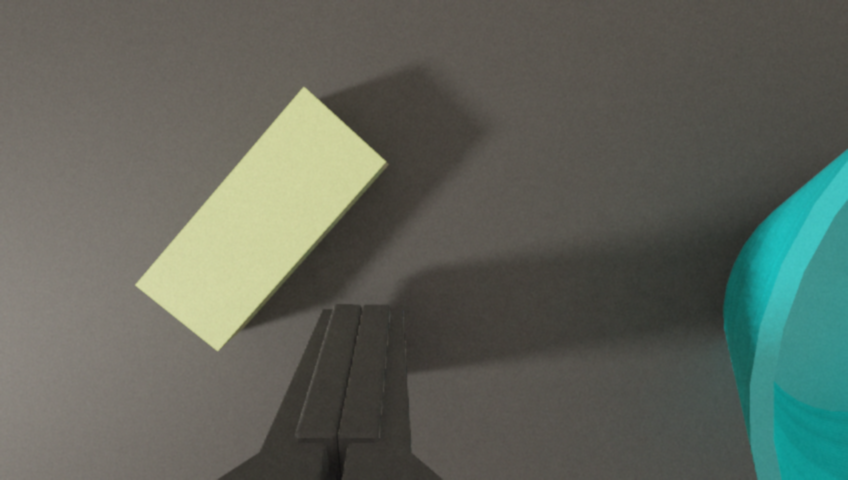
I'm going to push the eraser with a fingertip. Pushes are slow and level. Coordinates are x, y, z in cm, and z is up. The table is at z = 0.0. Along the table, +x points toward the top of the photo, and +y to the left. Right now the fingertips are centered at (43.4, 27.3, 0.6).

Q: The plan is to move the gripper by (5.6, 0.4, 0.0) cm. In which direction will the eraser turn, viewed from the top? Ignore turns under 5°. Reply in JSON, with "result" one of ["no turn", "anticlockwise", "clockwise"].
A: {"result": "anticlockwise"}

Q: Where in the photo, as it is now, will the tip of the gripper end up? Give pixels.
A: (336, 77)

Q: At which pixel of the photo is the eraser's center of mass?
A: (268, 221)

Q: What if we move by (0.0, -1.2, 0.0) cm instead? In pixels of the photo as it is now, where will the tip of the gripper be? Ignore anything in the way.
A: (419, 345)

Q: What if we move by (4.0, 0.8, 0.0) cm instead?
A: (320, 161)

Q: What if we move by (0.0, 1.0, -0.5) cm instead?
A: (321, 337)

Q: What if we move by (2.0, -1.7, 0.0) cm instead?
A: (440, 256)
